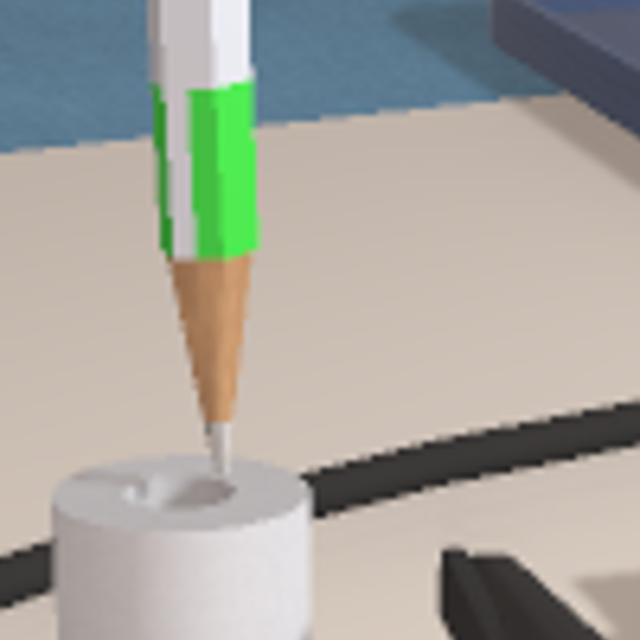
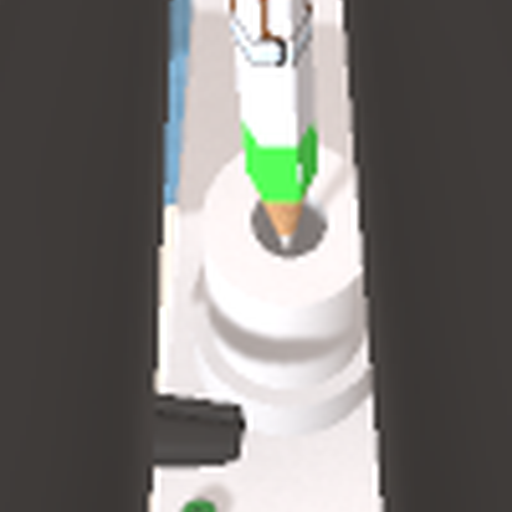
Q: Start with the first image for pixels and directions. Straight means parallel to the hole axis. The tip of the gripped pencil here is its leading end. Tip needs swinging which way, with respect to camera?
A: Toward the camera.

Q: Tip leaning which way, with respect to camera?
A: Away from the camera.

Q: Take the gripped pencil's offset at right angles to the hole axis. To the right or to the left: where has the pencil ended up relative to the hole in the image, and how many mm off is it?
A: To the right, 3.0 mm

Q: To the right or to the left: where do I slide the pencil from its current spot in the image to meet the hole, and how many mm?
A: To the left, 3.0 mm

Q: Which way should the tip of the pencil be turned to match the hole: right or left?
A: Left

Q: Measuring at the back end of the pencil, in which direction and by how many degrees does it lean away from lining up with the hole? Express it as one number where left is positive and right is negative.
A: +2°

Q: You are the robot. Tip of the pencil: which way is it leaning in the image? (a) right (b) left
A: a
